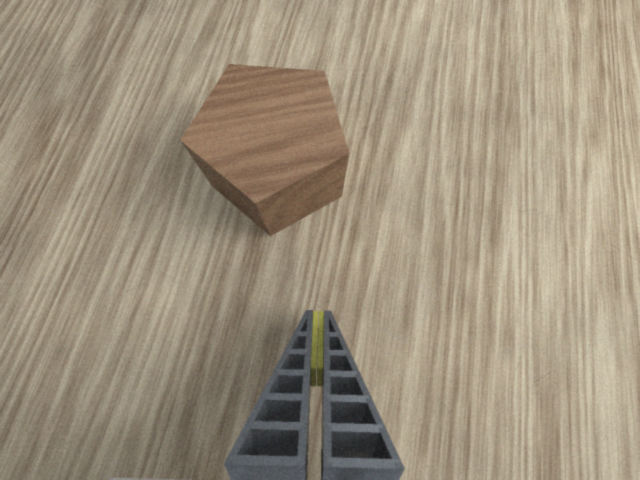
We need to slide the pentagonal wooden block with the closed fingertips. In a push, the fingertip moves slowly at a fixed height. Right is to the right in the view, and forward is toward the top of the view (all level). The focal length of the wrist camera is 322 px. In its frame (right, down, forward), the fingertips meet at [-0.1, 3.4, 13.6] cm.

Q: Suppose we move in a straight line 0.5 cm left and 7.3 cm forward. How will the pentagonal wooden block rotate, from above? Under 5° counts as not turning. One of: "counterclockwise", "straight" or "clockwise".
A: counterclockwise

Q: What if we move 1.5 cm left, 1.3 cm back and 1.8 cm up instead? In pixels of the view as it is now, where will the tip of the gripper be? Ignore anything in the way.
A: [277, 355]

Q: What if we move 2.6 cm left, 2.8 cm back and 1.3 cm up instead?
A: [245, 398]

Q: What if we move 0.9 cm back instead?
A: [318, 341]

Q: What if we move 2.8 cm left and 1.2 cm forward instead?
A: [252, 292]
